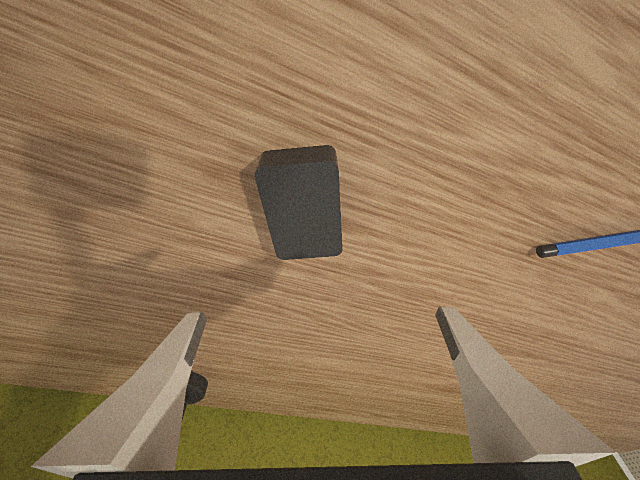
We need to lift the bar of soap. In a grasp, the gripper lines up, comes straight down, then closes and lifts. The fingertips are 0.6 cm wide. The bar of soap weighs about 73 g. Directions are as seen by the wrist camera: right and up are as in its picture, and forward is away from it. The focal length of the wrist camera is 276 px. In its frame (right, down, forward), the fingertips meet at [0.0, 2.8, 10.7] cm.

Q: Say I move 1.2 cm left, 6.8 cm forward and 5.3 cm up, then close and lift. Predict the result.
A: The fingers miss it, and close on air.
